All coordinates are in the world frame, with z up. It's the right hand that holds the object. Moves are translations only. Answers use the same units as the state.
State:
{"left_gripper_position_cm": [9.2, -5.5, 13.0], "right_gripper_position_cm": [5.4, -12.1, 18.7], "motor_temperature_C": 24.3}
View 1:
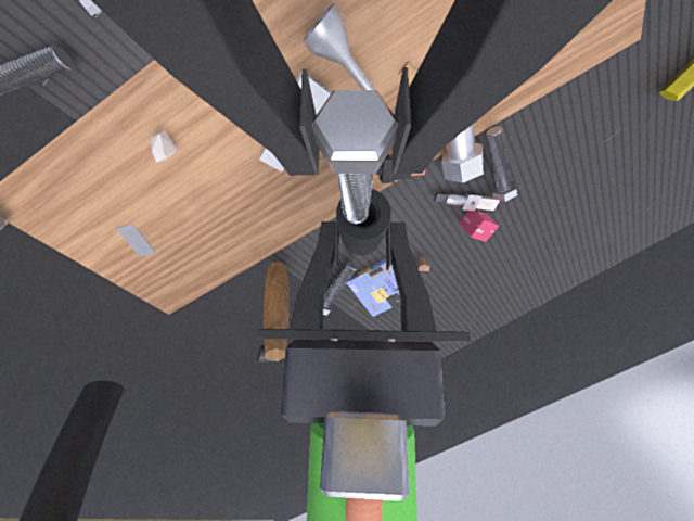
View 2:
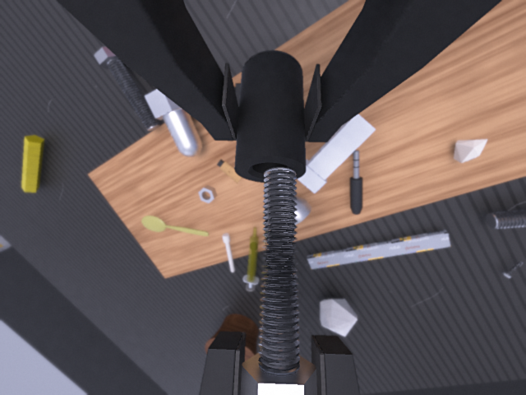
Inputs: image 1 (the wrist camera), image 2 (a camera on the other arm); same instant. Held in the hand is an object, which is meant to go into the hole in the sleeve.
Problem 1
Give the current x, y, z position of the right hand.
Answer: [5.4, -12.1, 18.7]
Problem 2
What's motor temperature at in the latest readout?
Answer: 24.3 C
